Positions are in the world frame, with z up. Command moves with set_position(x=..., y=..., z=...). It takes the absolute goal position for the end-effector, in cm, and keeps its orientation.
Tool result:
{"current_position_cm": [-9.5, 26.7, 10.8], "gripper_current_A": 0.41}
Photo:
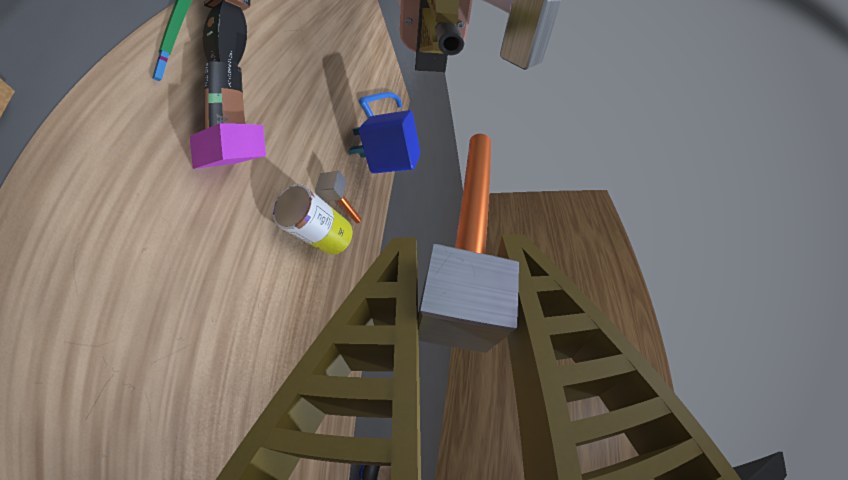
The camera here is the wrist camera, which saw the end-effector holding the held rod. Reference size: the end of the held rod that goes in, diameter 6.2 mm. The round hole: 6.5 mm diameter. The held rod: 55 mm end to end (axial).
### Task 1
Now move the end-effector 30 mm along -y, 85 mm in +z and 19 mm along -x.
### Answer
set_position(x=-11.4, y=23.7, z=19.3)
